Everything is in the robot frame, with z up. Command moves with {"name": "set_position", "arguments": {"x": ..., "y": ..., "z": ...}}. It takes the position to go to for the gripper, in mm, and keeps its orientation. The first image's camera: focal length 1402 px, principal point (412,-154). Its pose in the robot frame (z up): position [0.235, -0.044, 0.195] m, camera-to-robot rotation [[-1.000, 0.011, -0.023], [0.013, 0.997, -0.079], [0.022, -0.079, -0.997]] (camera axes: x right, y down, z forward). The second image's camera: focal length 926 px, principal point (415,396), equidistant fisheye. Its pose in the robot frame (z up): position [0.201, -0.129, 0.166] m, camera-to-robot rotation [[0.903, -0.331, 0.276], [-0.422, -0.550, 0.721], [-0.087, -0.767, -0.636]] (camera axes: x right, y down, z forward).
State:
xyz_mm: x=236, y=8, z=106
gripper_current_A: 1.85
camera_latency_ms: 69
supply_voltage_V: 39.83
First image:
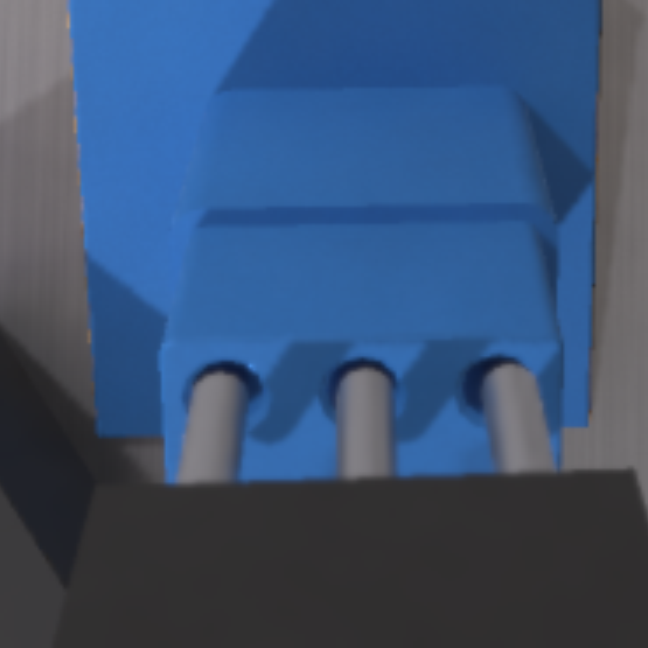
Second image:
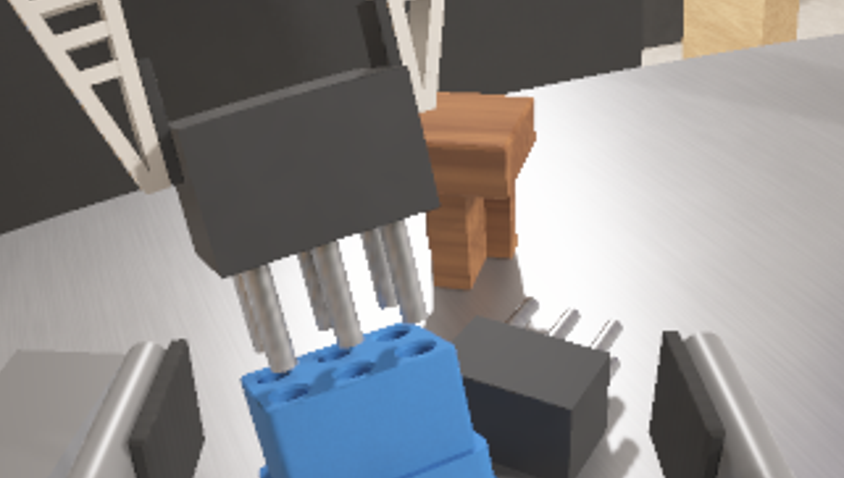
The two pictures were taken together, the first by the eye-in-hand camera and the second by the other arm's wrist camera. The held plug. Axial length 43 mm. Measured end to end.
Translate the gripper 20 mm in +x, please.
{"name": "set_position", "arguments": {"x": 256, "y": 8, "z": 106}}
